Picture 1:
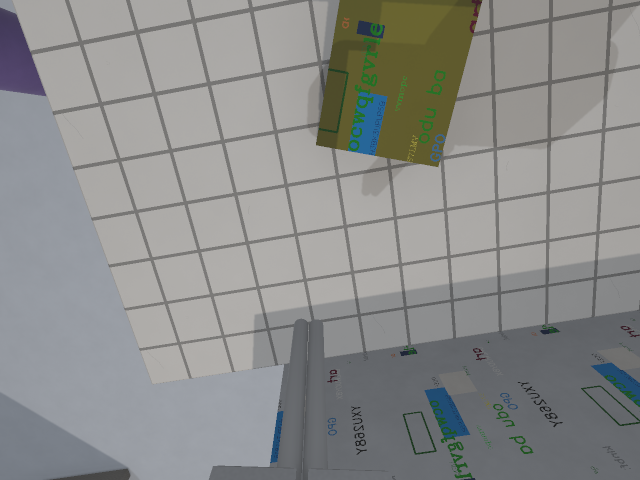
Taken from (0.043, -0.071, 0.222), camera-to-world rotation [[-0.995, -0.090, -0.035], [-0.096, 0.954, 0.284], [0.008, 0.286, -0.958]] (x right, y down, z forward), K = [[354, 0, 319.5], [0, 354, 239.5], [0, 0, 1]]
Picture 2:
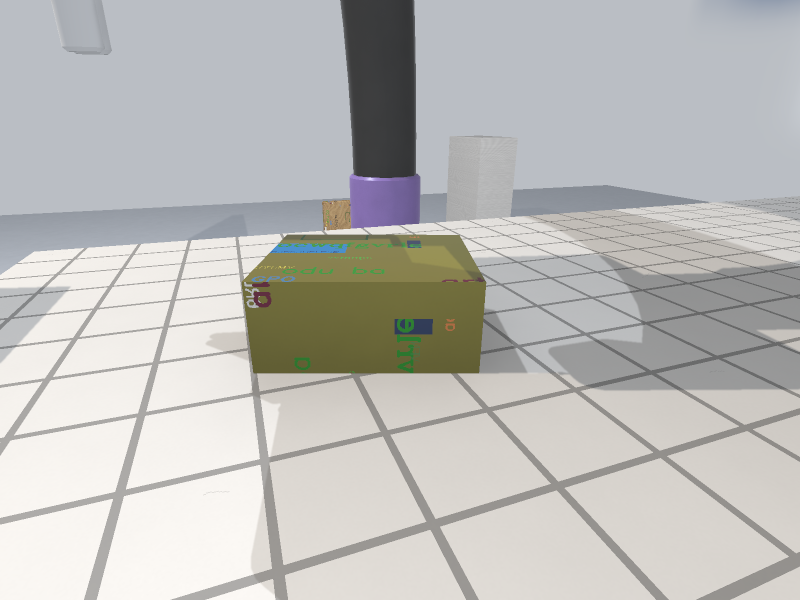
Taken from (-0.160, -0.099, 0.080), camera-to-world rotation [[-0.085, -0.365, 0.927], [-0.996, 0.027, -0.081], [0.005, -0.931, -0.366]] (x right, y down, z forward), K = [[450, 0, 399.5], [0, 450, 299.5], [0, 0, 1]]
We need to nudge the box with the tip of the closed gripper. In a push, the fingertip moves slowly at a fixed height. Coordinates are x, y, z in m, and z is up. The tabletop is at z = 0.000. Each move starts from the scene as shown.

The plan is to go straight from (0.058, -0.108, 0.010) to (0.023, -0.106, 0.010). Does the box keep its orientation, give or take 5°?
Yes

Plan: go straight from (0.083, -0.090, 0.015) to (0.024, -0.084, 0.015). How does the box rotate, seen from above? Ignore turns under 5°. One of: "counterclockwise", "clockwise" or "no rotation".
counterclockwise

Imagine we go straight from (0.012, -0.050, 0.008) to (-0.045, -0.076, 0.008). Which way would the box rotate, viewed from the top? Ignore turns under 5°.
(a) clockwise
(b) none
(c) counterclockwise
c

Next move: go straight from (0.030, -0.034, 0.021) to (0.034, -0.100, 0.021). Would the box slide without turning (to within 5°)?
No
